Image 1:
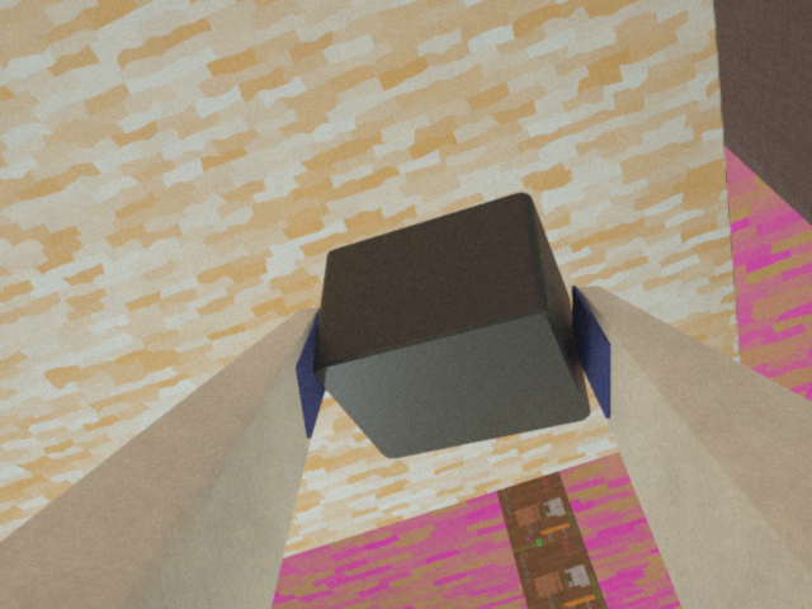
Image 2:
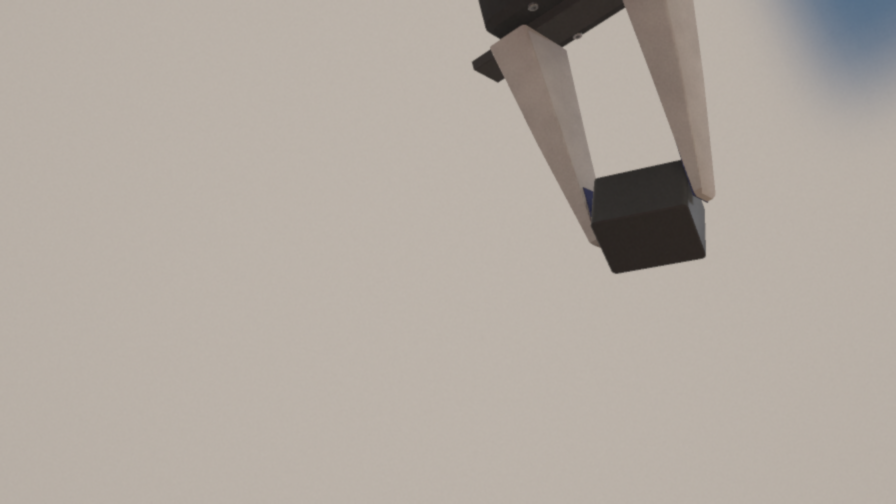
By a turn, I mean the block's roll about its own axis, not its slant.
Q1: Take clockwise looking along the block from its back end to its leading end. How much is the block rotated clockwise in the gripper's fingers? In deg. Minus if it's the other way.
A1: -17.5
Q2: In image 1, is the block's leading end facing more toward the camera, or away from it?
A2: away
